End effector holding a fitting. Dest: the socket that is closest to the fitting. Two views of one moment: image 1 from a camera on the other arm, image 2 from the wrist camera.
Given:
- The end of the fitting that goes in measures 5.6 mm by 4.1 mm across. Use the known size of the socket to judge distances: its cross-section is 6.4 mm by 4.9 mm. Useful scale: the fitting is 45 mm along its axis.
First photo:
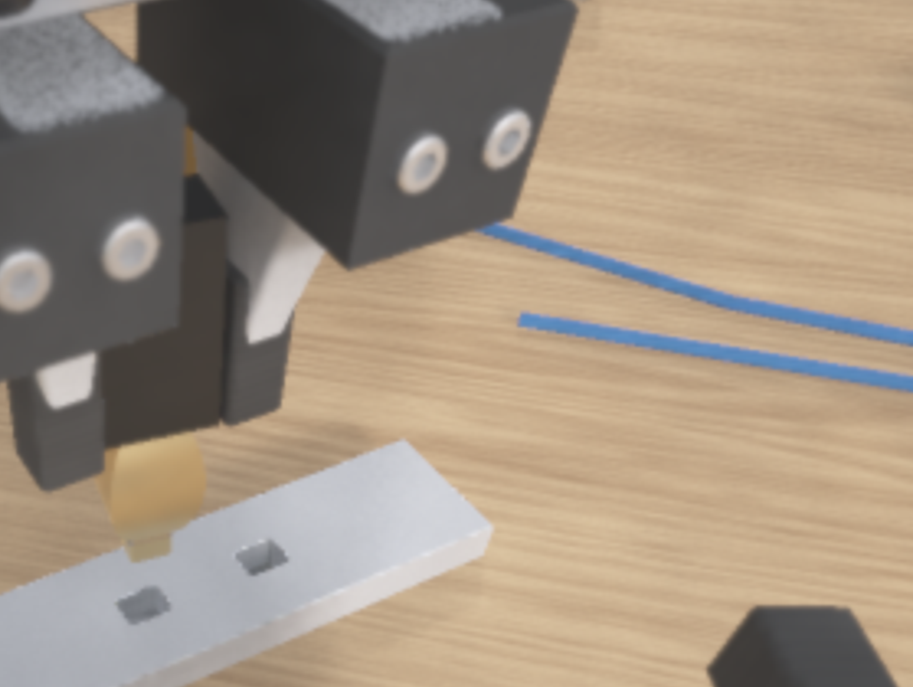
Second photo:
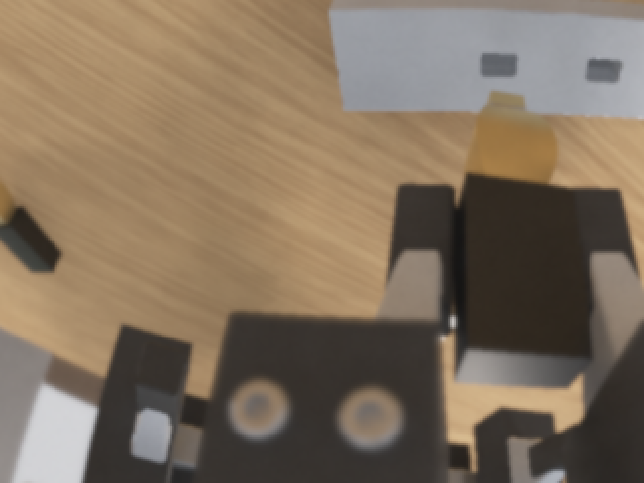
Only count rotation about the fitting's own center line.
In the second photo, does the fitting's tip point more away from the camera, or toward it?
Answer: Away
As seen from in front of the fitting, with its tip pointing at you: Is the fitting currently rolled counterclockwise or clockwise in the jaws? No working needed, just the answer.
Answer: Counterclockwise
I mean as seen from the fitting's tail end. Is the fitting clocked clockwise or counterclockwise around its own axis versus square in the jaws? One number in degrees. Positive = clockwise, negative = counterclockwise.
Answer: 9.8
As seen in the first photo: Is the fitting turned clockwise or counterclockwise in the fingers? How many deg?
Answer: Clockwise, 9.8 deg
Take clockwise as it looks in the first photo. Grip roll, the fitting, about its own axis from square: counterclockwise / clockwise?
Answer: Clockwise
